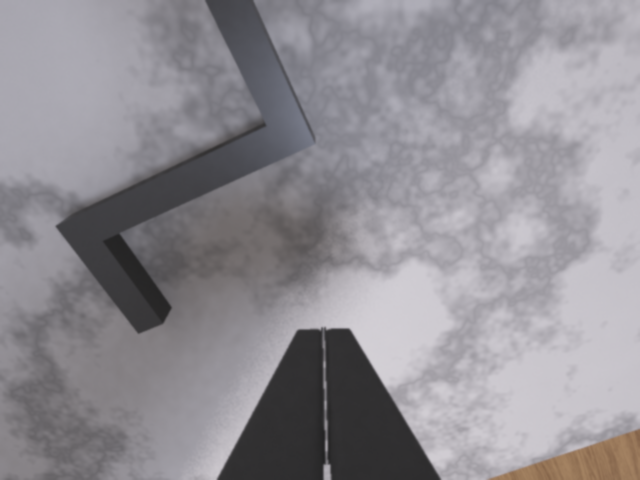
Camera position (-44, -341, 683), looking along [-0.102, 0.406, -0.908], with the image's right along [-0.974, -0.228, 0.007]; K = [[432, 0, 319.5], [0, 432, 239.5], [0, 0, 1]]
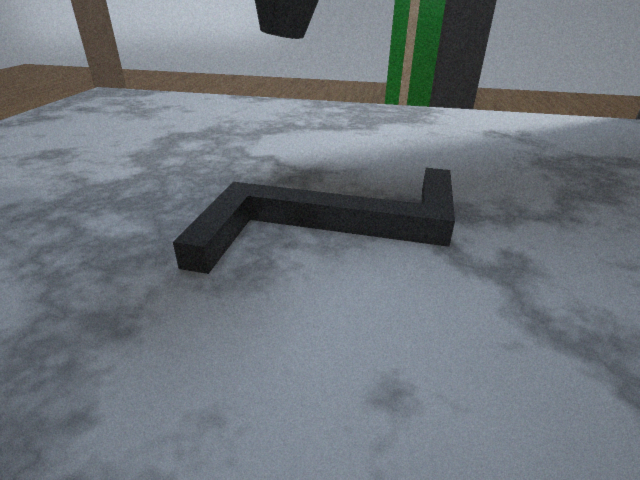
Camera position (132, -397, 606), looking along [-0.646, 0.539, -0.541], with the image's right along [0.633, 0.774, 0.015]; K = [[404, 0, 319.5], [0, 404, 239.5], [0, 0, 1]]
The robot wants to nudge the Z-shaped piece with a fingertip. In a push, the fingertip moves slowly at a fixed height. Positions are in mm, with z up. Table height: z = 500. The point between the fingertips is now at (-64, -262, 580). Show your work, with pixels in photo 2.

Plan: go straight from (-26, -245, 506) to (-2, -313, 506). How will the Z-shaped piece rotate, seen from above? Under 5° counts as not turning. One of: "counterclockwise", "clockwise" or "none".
Center of mass: (334, 212)
Path: (346, 182) to (273, 237)
Looking along the push, its line passes 13 mm right of the center of mass.
Pushing on the right turns it counterclockwise.
Answer: counterclockwise
